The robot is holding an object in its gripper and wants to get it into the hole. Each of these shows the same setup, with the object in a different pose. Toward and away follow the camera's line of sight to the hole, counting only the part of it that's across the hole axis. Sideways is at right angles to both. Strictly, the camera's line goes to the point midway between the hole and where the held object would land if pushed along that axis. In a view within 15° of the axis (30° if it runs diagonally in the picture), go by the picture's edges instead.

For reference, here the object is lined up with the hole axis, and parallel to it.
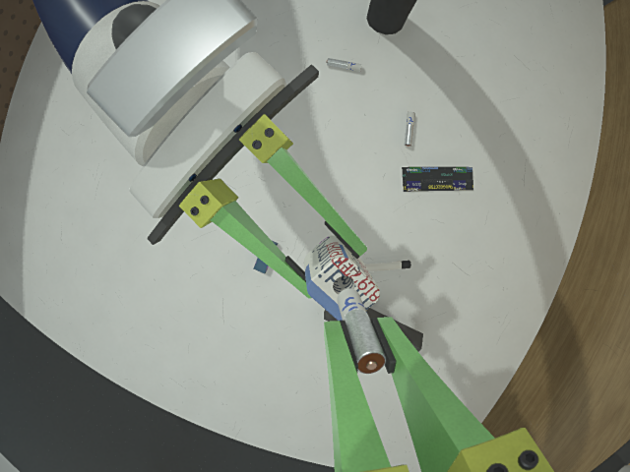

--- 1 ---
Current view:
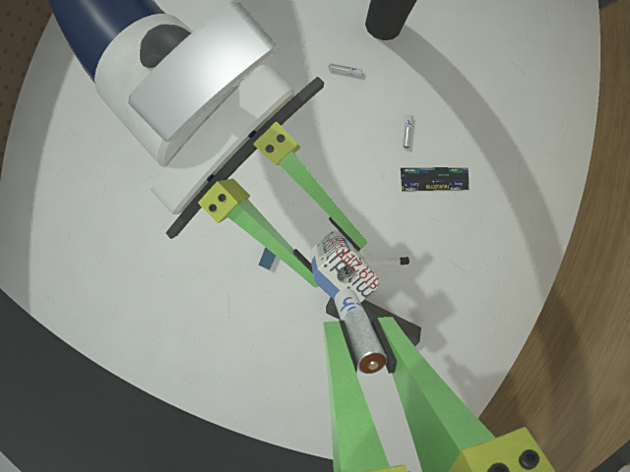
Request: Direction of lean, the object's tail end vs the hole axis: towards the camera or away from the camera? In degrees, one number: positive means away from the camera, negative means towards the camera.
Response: +1
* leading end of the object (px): (345, 298)

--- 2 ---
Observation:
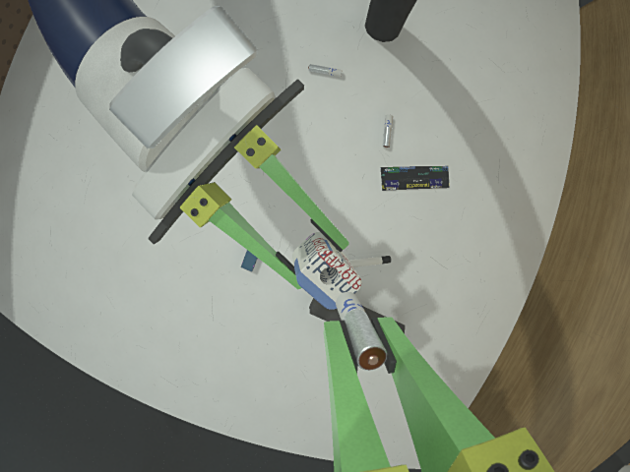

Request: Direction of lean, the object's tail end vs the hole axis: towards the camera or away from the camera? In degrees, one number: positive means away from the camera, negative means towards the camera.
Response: -6
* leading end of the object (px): (346, 301)

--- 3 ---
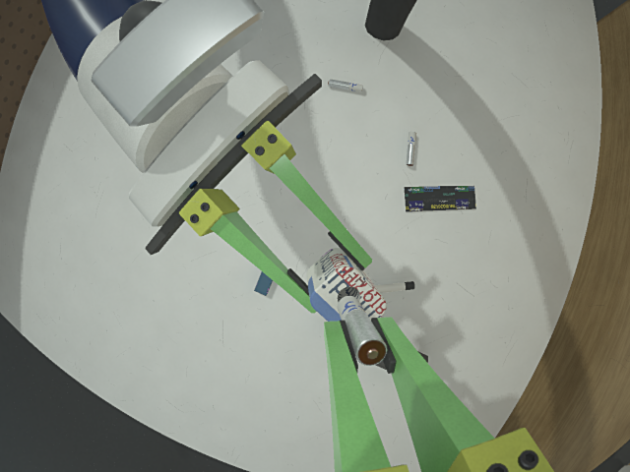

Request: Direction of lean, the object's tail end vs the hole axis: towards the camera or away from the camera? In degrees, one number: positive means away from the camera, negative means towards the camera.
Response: -5
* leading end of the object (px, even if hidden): (348, 306)

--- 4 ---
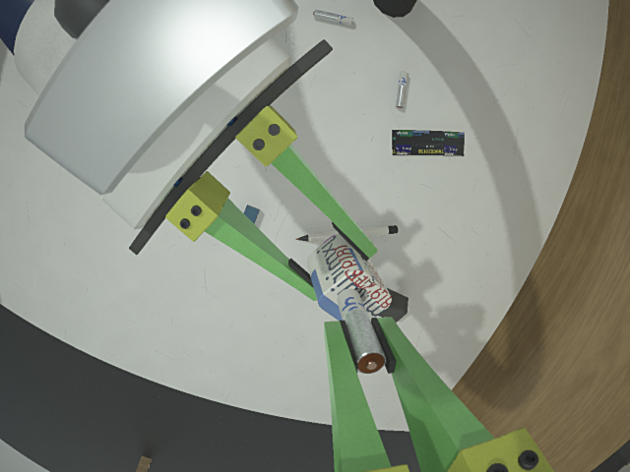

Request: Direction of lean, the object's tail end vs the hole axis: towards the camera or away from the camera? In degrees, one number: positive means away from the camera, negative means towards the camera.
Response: -13
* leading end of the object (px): (348, 298)

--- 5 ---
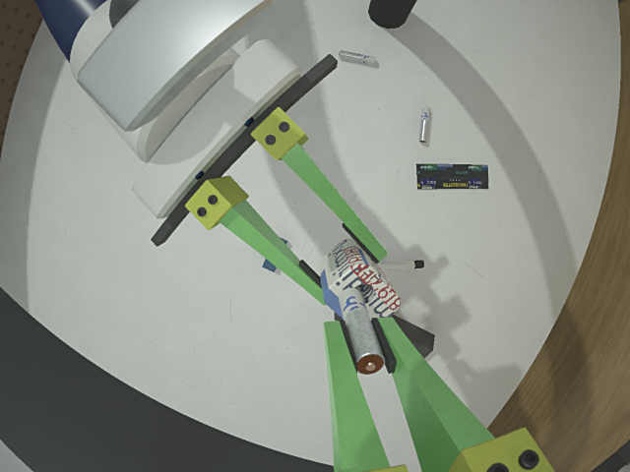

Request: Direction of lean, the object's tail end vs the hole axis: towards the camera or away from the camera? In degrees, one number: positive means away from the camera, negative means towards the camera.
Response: 0
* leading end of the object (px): (350, 297)

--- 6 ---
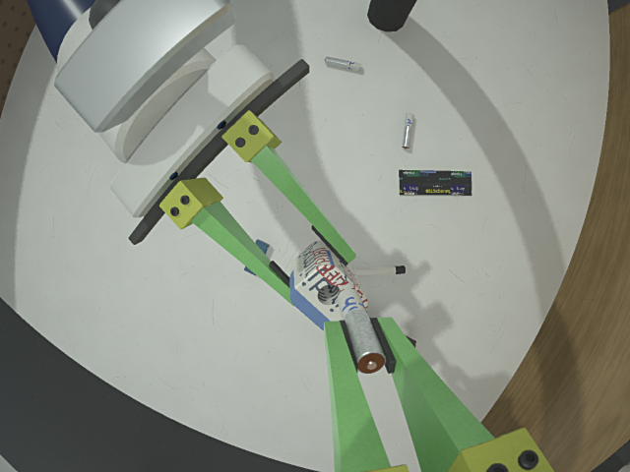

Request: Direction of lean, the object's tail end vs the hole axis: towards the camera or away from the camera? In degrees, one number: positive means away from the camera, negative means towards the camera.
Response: 0
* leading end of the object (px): (348, 298)

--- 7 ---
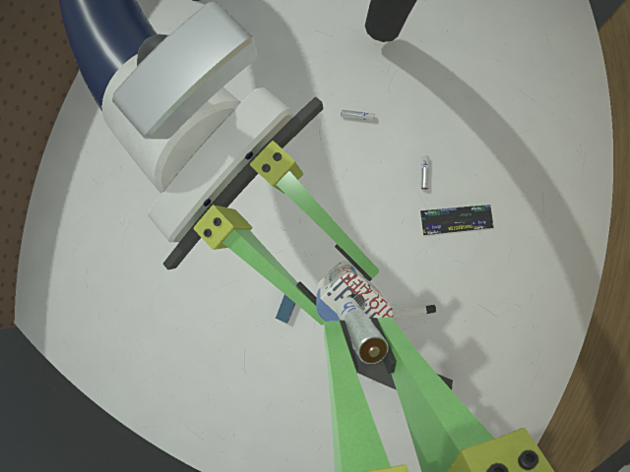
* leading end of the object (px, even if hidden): (346, 307)
